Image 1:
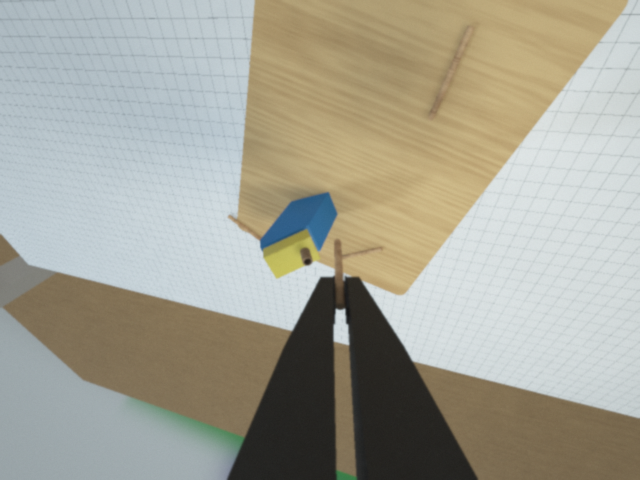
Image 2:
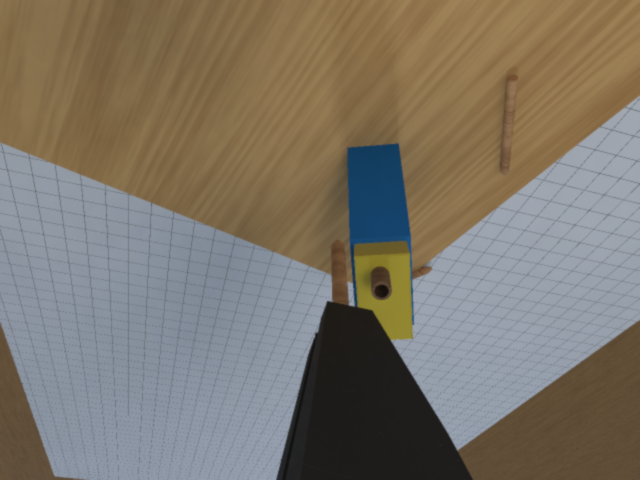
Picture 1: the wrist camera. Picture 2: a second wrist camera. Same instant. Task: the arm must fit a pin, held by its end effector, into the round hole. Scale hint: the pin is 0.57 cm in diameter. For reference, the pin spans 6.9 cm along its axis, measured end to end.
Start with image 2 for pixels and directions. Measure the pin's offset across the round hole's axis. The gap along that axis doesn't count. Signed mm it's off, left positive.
18.7 mm
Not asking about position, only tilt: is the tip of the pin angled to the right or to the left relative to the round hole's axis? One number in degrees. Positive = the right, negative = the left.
-3.7
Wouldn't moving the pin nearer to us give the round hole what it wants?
No
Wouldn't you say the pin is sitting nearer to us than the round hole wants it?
Yes
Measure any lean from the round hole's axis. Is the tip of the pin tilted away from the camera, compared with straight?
No
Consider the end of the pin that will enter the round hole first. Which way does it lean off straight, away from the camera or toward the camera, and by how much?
Toward the camera, 14.2°
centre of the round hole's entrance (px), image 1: (307, 261)
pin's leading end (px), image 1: (337, 239)
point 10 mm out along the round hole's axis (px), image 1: (309, 267)
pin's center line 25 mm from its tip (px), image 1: (338, 259)
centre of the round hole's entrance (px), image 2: (381, 291)
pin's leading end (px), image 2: (337, 242)
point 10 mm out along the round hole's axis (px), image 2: (382, 301)
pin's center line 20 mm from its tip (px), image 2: (339, 272)
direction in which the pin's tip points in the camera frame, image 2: [0.00, -0.55, 0.84]
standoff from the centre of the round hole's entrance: 16.5 mm
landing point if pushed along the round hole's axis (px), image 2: (339, 229)
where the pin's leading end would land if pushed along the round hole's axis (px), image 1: (332, 231)
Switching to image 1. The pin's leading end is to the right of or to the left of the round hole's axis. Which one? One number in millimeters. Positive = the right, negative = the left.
29.4
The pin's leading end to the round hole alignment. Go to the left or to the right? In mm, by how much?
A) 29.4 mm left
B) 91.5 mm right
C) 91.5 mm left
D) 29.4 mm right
A
